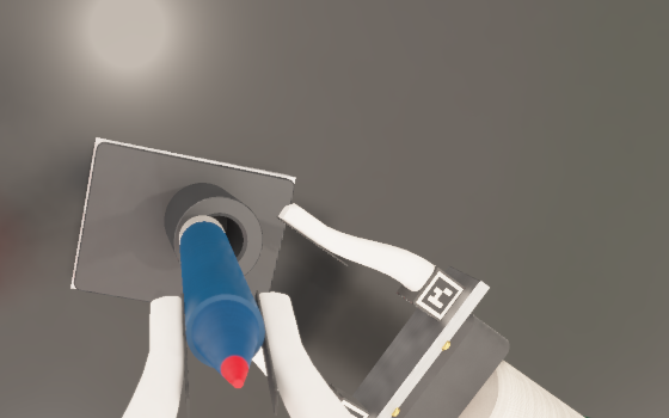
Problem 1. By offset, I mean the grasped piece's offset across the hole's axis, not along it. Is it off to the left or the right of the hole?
left

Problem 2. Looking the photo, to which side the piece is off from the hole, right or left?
Left

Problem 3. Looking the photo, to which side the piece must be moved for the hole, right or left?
Right

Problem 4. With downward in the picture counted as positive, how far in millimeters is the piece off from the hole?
-2.6 mm

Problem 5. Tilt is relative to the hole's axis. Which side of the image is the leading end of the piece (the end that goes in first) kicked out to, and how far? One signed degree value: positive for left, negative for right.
-5°

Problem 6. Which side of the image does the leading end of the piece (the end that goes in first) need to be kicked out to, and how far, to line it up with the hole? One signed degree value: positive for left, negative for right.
5°

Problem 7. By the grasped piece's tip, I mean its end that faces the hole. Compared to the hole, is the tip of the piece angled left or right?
Right.
